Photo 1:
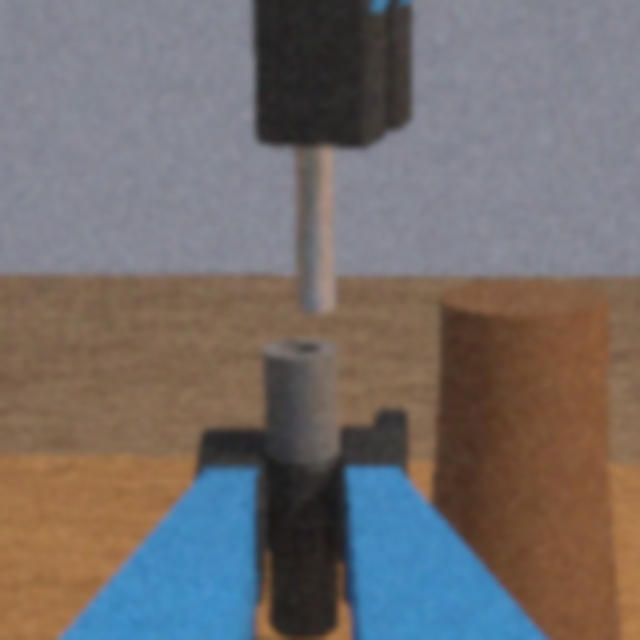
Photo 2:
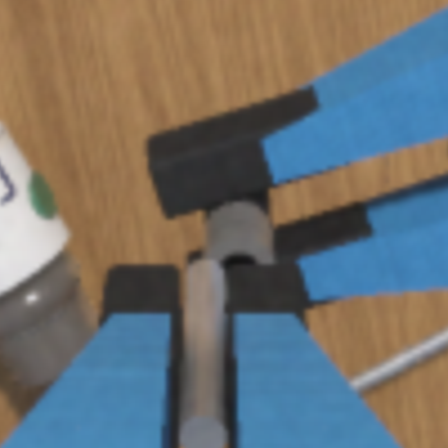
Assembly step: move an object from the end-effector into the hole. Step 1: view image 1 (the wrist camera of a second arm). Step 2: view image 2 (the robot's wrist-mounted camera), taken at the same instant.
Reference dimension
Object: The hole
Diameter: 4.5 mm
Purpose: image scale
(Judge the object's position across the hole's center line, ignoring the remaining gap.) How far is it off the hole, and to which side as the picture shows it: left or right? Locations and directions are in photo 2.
3.7 mm to the left
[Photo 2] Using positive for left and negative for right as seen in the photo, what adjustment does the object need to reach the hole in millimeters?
-3.7 mm
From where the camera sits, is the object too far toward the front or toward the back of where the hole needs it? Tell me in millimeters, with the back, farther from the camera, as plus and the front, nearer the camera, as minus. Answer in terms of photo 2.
-0.8 mm
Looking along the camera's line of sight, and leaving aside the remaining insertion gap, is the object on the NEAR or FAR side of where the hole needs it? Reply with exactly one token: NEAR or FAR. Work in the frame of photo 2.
NEAR
